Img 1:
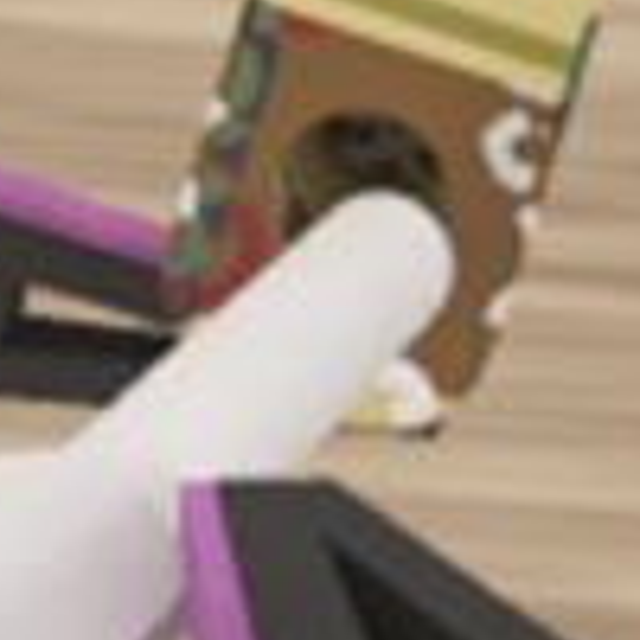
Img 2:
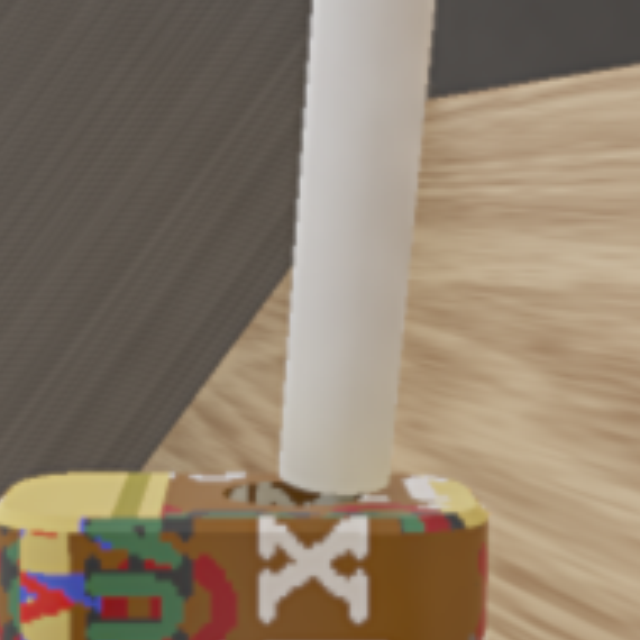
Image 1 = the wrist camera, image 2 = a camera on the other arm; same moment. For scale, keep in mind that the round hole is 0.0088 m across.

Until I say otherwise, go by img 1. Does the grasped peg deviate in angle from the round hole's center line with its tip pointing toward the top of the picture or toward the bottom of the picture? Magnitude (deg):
up, 1°

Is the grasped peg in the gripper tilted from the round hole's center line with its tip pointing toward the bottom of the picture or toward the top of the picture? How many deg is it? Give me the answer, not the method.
up, 1°

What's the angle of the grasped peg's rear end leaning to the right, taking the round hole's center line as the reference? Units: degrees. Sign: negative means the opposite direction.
-10

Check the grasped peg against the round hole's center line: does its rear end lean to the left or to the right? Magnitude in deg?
left, 10°

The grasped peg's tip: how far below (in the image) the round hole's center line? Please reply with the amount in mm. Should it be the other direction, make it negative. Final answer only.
+3

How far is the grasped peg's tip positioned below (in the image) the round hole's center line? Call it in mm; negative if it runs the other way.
+3
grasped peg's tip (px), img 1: (383, 263)
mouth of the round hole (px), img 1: (360, 197)
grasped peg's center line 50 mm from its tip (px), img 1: (18, 623)
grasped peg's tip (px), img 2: (334, 475)
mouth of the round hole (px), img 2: (293, 493)
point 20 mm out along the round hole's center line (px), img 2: (295, 162)
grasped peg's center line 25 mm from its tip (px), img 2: (368, 68)
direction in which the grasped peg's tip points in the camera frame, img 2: [-0.07, 0.95, 0.30]
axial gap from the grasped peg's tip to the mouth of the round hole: 1 mm
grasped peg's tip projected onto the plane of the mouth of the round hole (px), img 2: (334, 487)
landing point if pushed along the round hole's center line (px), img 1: (384, 259)
